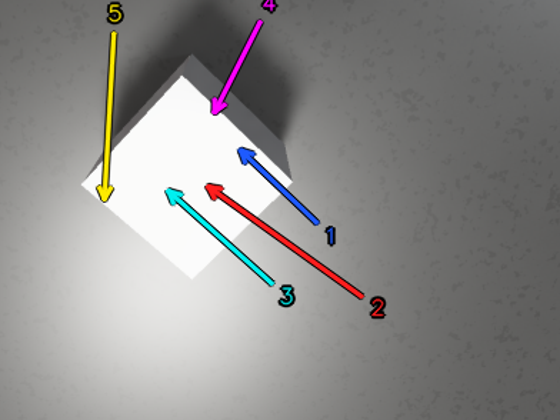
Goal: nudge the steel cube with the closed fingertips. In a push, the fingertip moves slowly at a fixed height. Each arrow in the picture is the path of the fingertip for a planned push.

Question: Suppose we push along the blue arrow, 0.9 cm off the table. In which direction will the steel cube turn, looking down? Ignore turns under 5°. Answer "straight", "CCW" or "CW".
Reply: CCW
